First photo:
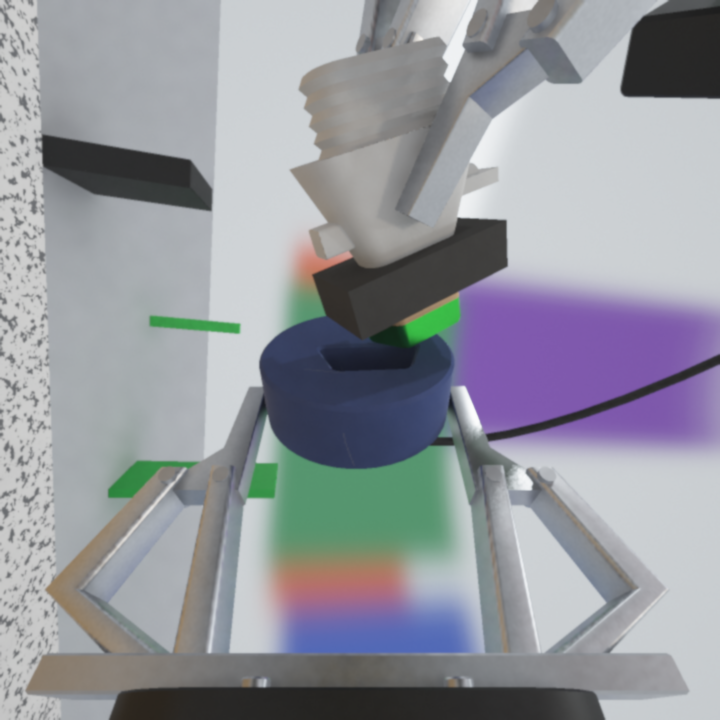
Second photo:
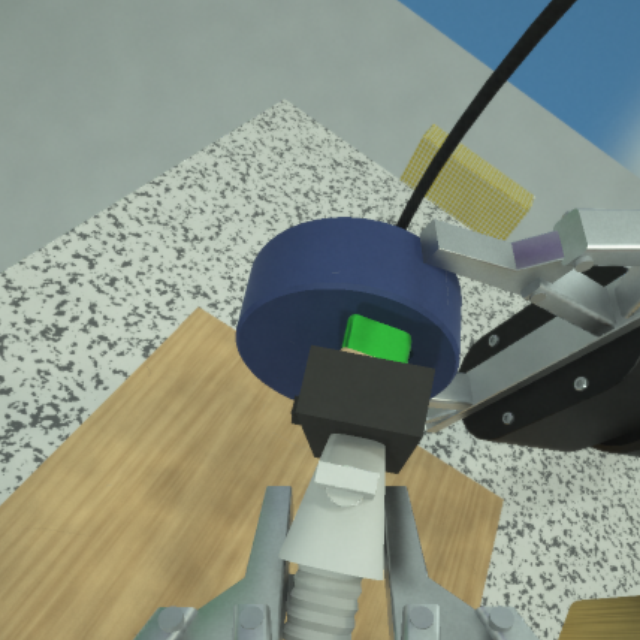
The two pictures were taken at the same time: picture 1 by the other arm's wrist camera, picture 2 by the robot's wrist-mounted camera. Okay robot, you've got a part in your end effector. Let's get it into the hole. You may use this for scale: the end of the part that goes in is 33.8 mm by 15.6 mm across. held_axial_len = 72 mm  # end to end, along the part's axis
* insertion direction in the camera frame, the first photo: [0.01, 0.86, 0.51]
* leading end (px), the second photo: [378, 345]
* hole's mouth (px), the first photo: [370, 355]
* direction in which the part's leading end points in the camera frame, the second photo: [0.21, -0.96, 0.18]
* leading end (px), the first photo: [421, 327]
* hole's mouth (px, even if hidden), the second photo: [367, 362]
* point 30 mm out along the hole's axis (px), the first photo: [370, 266]

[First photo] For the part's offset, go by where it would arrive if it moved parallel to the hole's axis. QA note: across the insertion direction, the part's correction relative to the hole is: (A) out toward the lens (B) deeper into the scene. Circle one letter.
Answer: A

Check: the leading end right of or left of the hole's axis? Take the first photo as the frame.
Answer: right

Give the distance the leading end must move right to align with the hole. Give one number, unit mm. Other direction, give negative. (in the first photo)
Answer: -17
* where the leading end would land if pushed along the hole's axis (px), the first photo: [419, 345]
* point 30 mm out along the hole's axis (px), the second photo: [356, 455]
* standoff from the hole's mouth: 7 mm
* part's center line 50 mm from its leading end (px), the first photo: [391, 164]

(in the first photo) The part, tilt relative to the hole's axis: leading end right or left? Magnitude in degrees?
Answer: right, 14°

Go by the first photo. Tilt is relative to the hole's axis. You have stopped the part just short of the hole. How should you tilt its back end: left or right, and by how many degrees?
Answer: Right, 14°
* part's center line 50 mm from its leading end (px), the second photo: [338, 539]

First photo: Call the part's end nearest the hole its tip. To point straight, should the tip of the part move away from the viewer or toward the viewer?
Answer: toward

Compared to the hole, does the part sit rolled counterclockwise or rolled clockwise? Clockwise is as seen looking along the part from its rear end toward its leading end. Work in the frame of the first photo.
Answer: counterclockwise

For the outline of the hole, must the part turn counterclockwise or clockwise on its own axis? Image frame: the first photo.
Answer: clockwise
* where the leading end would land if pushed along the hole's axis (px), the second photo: [380, 323]

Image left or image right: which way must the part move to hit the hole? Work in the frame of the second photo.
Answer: Image left

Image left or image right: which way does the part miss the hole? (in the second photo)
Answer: Image right
